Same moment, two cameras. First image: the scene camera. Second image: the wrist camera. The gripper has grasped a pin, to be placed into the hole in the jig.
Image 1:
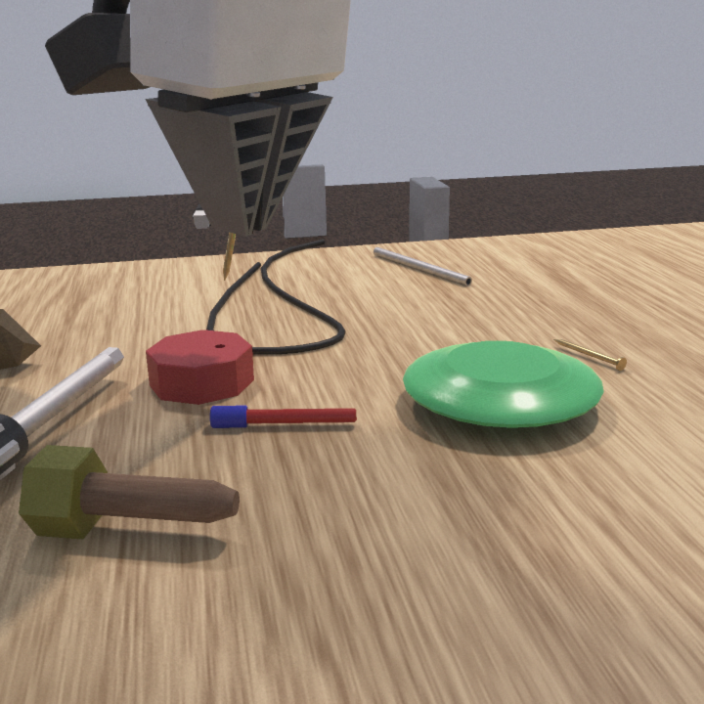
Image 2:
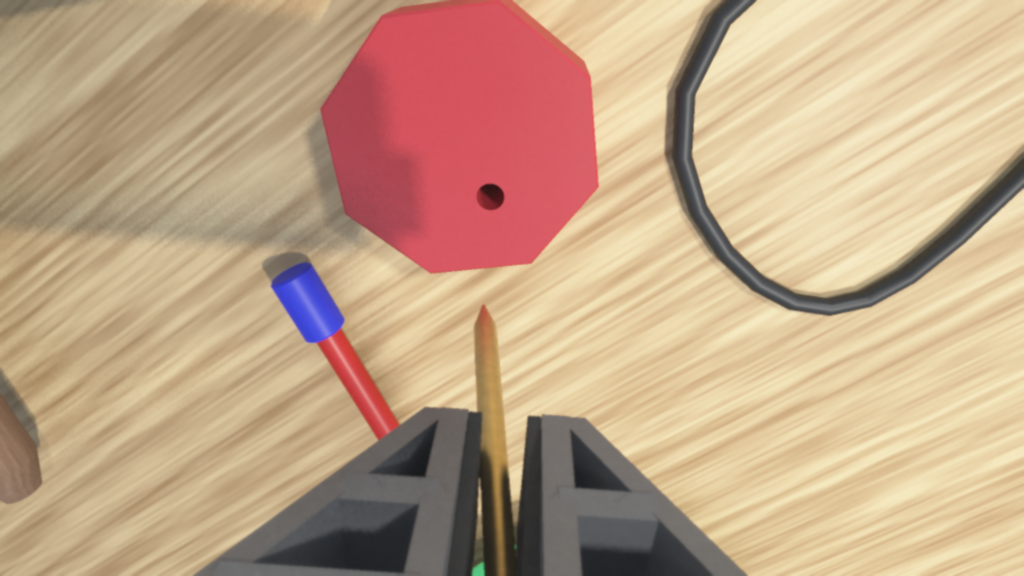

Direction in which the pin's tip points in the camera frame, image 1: [-0.21, 0.92, 0.34]
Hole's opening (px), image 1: [219, 346]
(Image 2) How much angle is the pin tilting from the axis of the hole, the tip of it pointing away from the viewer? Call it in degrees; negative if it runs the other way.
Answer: -10
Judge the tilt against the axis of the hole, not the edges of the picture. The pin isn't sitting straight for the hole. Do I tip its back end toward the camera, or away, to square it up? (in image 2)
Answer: Toward
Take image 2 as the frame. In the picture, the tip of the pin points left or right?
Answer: left
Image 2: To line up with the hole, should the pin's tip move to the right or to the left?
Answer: Left
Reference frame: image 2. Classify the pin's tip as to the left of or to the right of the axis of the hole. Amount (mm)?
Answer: 2 mm right
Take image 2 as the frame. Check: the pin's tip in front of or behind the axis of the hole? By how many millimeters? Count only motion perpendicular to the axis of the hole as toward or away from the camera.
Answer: 4 mm behind
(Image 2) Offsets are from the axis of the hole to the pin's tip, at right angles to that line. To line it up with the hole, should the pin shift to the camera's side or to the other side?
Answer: the camera's side
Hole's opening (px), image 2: [490, 196]
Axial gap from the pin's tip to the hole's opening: 31 mm
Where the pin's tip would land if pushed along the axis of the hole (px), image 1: [229, 346]
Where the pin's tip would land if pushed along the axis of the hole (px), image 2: [496, 221]
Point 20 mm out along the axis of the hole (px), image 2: [481, 242]
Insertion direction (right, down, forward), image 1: [0.02, 0.93, 0.36]
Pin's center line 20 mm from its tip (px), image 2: [491, 421]
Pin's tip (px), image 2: [483, 305]
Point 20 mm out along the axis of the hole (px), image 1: [216, 304]
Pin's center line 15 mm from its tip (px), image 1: [230, 247]
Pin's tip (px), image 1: [224, 280]
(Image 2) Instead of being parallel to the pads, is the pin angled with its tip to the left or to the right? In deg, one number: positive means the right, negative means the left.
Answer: -7
